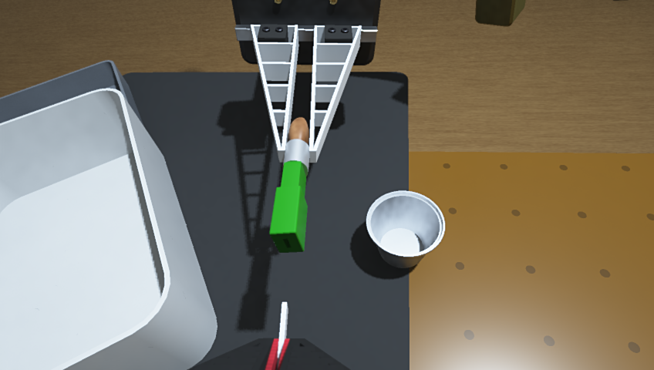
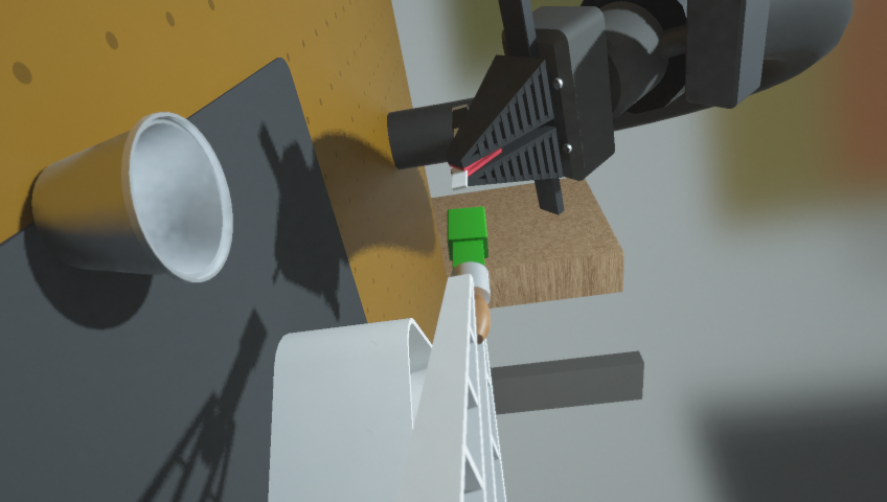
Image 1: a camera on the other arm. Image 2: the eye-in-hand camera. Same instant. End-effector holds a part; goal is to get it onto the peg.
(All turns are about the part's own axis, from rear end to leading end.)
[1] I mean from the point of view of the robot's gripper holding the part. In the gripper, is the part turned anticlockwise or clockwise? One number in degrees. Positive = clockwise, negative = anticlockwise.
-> +10
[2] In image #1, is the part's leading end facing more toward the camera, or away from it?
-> Toward
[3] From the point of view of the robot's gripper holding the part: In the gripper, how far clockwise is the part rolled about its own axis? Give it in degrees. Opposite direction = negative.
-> +10
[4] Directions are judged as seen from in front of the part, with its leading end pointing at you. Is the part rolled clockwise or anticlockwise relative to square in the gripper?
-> Anticlockwise
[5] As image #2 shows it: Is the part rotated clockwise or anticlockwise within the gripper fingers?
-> Clockwise
